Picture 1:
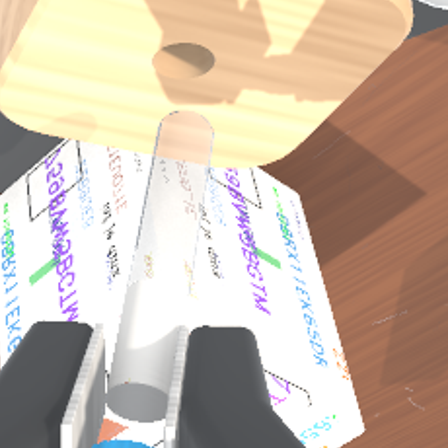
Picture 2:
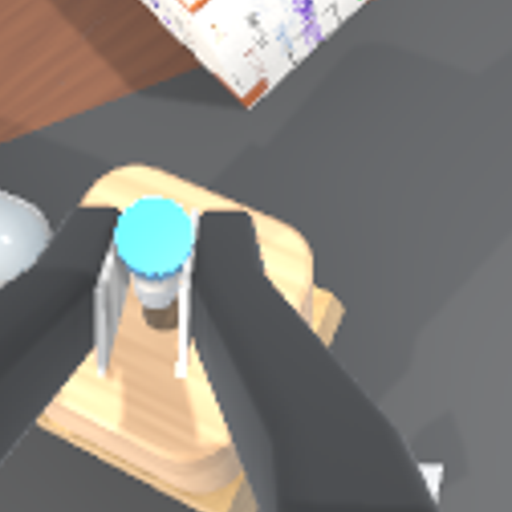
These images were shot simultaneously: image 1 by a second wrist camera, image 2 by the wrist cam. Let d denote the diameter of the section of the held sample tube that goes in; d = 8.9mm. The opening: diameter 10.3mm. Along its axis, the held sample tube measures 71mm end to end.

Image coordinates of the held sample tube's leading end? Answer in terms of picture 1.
x=186, y=129
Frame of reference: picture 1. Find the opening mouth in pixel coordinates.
x=183, y=61
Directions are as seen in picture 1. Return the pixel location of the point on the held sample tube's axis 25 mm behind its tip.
x=166, y=247
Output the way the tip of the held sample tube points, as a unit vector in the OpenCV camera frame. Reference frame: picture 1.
[0.10, -0.75, 0.66]
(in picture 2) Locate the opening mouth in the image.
x=165, y=309
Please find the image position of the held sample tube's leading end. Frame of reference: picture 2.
x=156, y=288
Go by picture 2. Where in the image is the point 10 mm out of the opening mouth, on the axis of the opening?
x=159, y=292
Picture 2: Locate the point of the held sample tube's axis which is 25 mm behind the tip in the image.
x=156, y=274
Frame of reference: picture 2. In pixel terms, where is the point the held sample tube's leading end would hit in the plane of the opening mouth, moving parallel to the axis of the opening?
x=164, y=311
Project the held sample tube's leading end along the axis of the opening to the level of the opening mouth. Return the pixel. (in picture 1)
x=183, y=59
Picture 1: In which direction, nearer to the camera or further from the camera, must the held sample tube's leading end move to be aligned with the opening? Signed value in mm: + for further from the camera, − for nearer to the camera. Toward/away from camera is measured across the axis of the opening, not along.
+0.4
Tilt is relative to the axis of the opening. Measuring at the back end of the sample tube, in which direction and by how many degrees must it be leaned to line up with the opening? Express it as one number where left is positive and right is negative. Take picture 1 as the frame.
-8°
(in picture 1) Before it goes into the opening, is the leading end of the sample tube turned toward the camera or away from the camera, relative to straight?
away
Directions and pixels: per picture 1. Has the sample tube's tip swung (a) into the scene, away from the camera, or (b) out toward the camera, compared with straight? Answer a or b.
a
